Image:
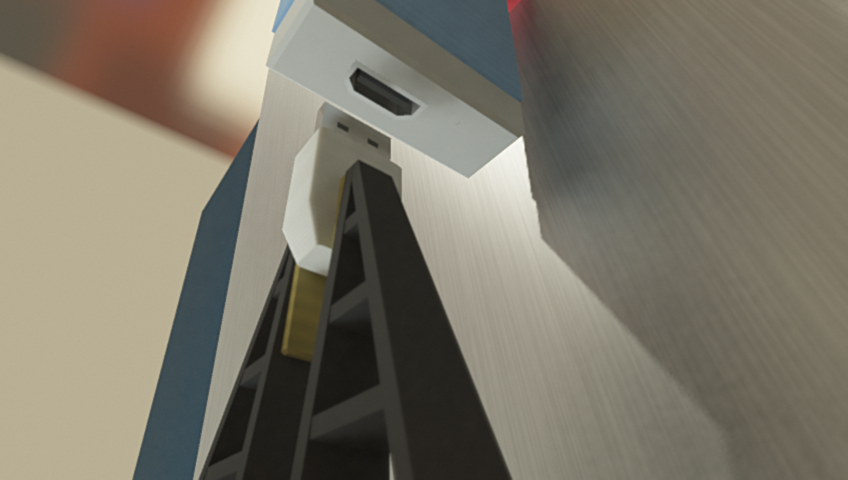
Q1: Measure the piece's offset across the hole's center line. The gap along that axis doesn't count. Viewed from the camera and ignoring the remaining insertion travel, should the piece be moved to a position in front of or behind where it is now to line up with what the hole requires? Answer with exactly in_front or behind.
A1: in_front

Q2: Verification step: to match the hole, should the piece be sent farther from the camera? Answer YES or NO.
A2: NO

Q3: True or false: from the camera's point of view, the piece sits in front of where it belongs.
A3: False

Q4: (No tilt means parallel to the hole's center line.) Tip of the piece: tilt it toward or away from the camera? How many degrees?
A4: Toward, 1.9°

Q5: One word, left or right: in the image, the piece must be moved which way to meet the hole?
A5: right

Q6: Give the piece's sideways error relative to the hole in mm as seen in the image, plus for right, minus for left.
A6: -5.0 mm
